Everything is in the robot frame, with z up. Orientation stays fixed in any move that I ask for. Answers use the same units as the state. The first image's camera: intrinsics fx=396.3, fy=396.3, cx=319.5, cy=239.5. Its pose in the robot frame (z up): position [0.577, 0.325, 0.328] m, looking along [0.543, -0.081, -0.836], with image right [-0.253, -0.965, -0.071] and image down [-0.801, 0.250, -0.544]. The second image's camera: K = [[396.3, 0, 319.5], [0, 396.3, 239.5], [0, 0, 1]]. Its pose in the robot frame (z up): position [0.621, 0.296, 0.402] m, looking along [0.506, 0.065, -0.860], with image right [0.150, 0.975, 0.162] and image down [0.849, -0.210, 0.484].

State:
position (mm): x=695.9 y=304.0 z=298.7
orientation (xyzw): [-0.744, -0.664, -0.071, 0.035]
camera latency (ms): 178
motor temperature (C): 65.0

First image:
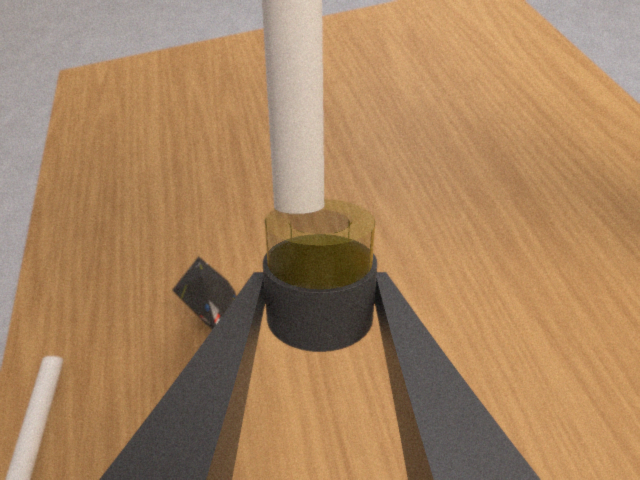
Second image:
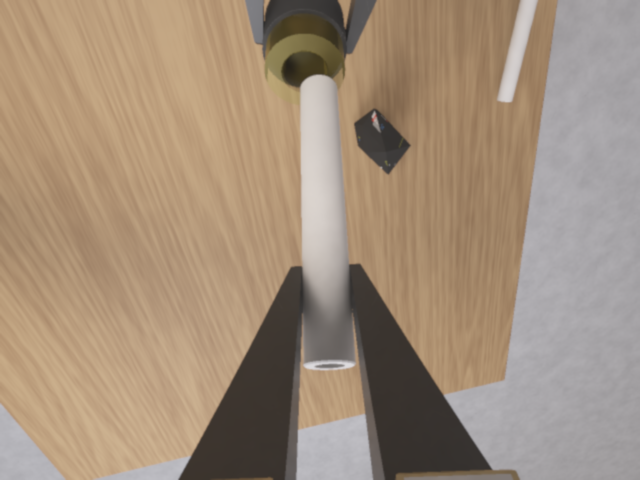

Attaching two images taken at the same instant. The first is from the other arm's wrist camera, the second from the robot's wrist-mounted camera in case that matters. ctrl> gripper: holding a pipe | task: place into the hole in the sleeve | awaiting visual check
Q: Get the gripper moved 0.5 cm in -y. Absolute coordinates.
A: x=695.9 y=299.0 z=298.7

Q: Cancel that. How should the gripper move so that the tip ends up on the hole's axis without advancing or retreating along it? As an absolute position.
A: x=689.2 y=299.2 z=301.2
